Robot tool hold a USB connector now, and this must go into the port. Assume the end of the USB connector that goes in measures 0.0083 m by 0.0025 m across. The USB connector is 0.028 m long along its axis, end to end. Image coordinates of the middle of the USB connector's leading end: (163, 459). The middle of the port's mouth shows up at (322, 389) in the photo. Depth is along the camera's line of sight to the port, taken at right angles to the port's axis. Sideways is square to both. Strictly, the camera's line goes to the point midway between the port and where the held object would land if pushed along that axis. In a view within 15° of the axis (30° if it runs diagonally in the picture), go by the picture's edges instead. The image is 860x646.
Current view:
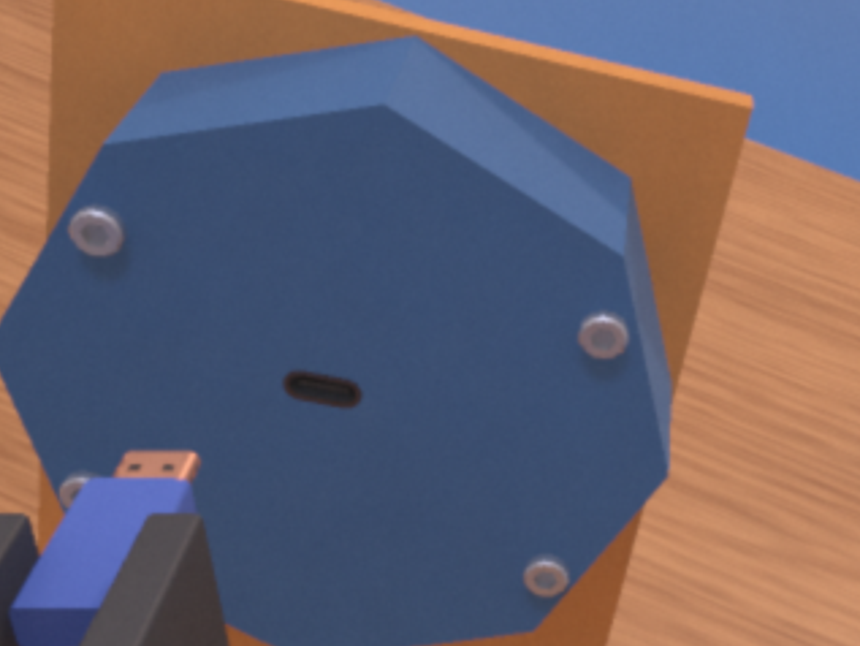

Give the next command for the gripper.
Twist the USB connector 13° clockwise, as seen from its rear end. Shift the USB connector 13.8 mm to the right and 9.5 mm away from the viewer. Then guide it straight in.

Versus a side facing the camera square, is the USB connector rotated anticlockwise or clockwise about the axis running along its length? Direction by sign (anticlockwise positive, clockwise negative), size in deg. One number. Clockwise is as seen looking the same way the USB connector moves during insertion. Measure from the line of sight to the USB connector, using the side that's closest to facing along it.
+32
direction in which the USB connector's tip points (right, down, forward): [-0.03, -0.53, 0.85]

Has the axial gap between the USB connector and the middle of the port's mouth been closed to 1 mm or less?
no
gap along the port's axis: 38.4 mm
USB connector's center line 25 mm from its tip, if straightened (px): (87, 605)
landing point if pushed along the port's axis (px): (248, 294)
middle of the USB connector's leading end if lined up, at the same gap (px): (254, 564)
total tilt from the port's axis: 1°
